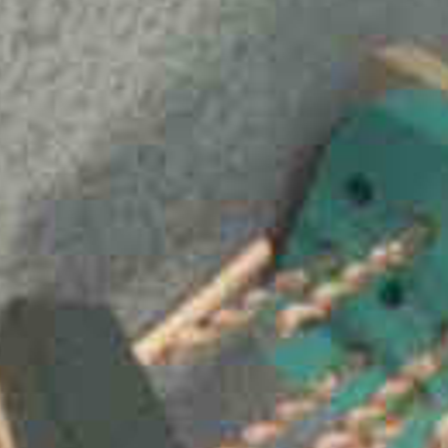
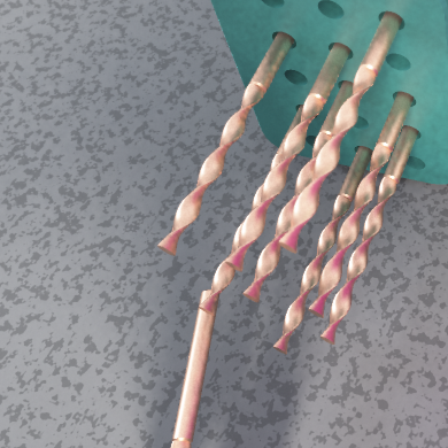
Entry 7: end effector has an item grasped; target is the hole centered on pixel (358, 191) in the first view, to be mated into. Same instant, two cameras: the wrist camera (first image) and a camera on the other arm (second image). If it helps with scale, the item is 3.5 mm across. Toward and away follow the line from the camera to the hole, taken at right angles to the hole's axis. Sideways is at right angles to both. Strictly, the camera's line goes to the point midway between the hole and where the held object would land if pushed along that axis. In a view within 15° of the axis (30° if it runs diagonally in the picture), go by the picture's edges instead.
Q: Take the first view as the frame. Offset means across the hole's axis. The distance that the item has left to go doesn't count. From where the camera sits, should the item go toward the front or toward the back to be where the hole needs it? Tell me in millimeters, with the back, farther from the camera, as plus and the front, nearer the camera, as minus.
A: +6.0 mm

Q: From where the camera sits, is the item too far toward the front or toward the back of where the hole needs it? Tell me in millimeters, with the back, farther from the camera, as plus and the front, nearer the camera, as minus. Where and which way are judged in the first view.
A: -6.0 mm

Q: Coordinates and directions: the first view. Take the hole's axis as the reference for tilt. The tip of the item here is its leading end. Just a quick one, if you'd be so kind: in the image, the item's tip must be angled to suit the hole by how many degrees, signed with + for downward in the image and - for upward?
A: +10°

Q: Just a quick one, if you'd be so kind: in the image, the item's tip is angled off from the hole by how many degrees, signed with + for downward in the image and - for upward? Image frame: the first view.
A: -10°

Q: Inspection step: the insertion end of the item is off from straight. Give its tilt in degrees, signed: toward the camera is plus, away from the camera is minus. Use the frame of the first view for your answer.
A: 14°

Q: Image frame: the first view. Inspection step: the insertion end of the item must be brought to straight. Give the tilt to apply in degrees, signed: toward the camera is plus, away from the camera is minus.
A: -14°
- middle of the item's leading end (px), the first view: [259, 247]
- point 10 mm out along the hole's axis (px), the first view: [330, 207]
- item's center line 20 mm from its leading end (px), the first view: [156, 334]
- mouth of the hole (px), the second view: [316, 142]
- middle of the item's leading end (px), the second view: [210, 292]
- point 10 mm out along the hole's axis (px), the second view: [298, 178]
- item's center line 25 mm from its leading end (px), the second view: [185, 423]
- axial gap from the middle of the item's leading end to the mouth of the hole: 40.6 mm
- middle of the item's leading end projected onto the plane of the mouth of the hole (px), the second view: [293, 129]
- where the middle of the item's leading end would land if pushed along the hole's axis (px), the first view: [388, 174]

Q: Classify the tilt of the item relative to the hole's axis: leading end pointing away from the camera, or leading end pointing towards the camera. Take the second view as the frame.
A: away

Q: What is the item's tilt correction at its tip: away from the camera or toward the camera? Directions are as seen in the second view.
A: The tip needs 8° toward the camera.
